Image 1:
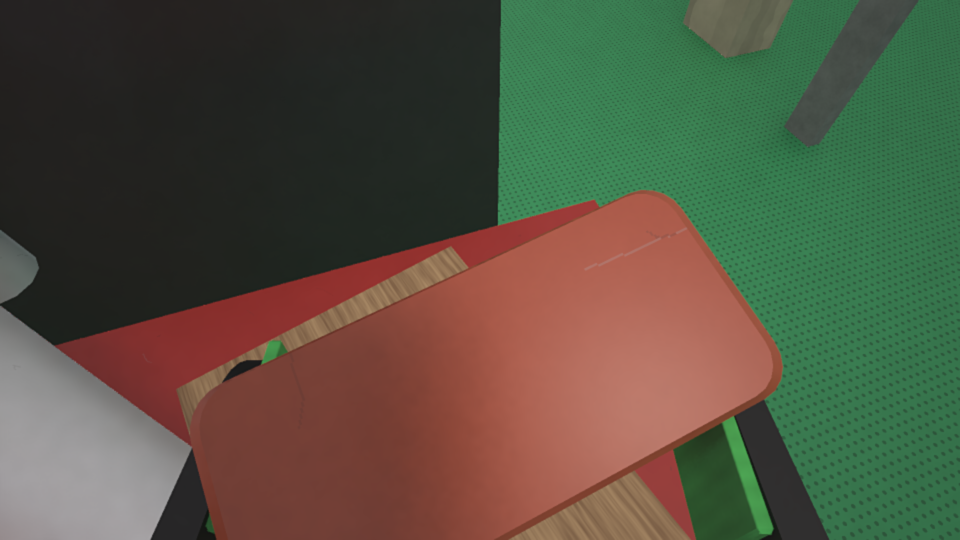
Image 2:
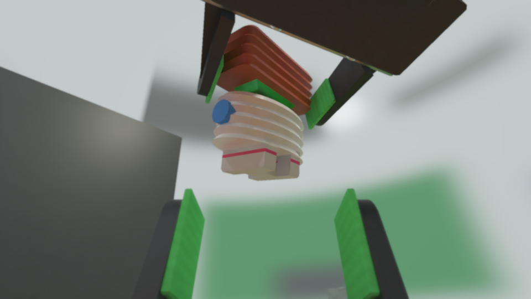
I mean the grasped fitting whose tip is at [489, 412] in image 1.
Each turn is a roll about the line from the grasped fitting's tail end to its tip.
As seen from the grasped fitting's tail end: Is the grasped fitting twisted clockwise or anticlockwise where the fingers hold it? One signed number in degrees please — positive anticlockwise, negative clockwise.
26
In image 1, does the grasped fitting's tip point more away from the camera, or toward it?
away
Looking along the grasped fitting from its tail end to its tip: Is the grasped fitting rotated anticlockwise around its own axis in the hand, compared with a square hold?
yes
